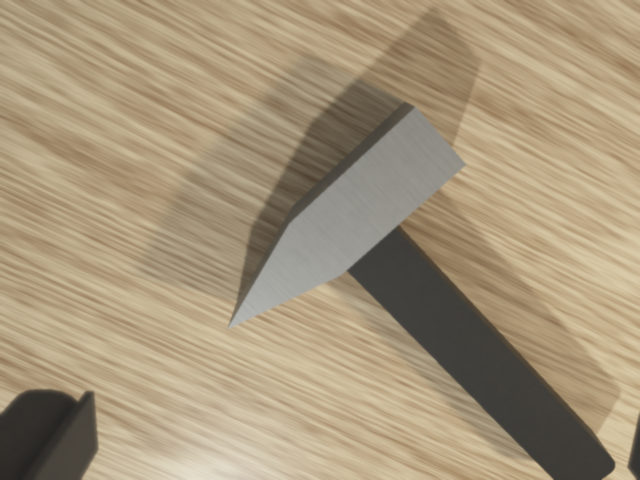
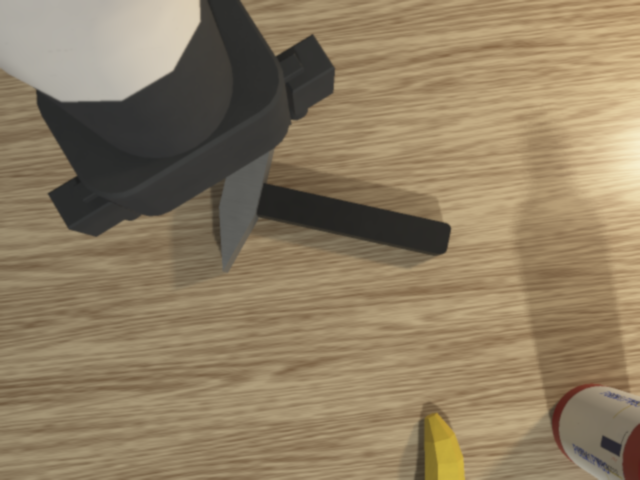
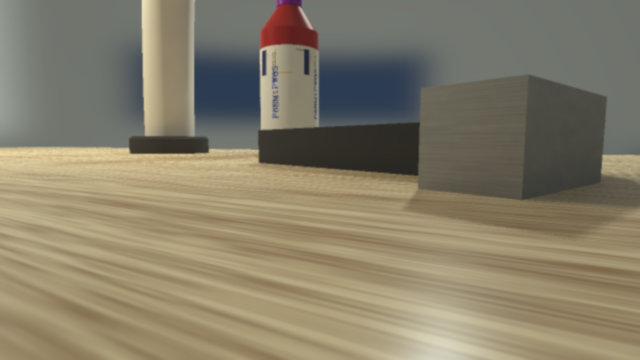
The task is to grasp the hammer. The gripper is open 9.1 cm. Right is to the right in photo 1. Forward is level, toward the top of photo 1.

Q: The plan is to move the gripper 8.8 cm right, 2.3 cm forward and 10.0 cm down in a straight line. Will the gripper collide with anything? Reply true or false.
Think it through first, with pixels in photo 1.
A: Path of the gripper's tip: (365, 429) to (621, 179)
Height above the table: 15.1 cm to 5.2 cm
Nothing is in the way.
Answer: false
